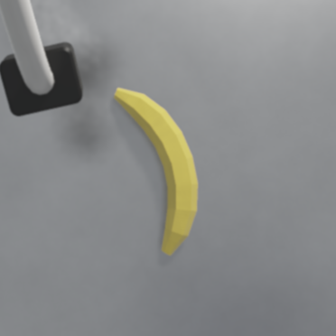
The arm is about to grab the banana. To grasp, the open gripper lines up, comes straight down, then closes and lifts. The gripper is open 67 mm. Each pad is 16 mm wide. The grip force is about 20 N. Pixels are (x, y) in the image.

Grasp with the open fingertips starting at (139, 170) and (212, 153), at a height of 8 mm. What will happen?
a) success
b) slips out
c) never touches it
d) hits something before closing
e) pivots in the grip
a
